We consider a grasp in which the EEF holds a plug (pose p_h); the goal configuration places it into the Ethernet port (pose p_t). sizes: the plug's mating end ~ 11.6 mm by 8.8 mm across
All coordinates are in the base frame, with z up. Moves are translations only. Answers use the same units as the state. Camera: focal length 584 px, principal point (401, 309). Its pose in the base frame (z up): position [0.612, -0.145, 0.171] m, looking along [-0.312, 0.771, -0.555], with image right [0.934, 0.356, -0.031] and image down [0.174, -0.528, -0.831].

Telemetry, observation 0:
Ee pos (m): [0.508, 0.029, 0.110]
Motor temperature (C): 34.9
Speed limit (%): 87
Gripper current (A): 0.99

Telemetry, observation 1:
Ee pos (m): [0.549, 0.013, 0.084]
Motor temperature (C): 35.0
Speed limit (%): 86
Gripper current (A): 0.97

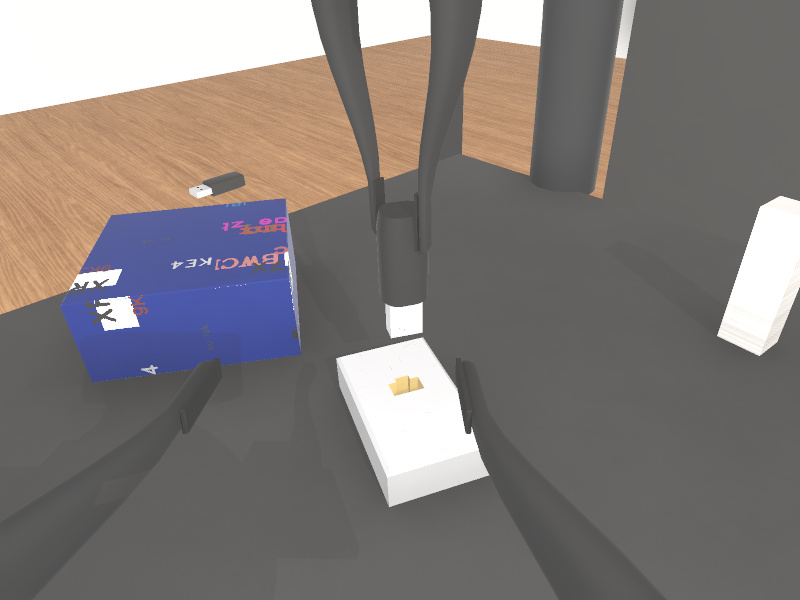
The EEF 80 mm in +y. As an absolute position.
[0.549, 0.093, 0.084]

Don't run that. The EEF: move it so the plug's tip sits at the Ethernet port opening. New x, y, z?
[0.549, 0.013, 0.058]

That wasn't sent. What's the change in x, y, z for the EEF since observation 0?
[0.041, -0.016, -0.026]
